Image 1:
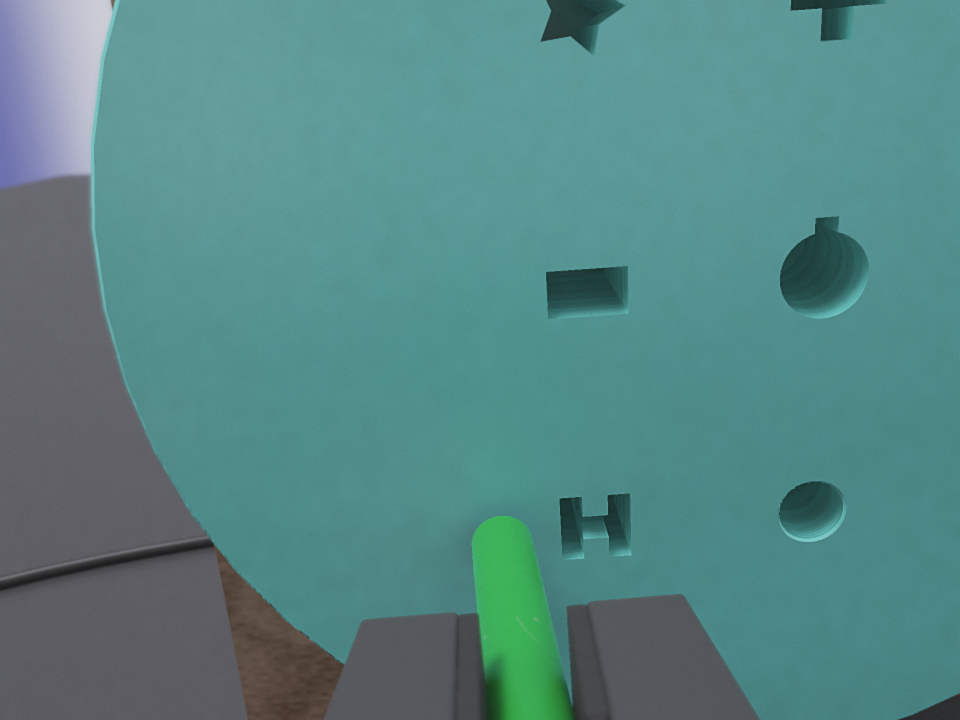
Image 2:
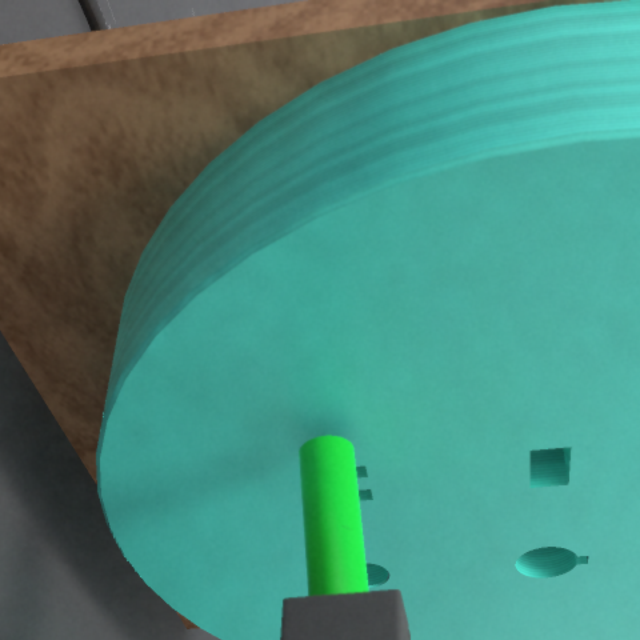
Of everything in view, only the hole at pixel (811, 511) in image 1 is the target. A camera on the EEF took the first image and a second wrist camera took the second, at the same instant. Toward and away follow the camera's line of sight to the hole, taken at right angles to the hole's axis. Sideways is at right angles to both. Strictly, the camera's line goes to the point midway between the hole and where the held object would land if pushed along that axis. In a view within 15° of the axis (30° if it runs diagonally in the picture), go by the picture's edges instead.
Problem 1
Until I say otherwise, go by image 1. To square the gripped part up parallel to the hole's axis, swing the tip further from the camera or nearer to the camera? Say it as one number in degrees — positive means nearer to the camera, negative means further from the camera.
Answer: 3

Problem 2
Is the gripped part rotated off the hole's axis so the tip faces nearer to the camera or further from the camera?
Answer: further

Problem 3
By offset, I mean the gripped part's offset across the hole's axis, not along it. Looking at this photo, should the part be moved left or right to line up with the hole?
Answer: It should be moved right.

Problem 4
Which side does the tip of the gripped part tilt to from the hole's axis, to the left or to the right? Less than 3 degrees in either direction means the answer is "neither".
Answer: left

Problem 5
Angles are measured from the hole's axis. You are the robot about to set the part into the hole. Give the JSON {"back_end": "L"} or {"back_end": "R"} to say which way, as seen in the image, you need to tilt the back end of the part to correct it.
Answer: {"back_end": "L"}

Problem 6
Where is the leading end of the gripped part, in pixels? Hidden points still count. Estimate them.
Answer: [502, 544]

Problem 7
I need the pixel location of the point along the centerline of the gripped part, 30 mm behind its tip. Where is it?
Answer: [525, 691]

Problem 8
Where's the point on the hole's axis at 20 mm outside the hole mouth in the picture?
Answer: [880, 604]

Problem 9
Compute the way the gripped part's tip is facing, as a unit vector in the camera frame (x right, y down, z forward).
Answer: [-0.06, -0.24, 0.97]

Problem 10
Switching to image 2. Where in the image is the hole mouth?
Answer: [364, 576]

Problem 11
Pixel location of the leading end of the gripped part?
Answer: [326, 451]

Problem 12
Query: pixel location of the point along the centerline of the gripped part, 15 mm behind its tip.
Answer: [334, 548]

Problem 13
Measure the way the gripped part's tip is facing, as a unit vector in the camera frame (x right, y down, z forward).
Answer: [-0.08, -0.83, 0.54]

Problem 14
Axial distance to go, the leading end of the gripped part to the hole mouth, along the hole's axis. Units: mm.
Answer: 3 mm

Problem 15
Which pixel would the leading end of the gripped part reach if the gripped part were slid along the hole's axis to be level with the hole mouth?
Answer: [326, 437]

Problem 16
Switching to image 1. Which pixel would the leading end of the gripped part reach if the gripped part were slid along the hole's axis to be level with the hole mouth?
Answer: [501, 533]
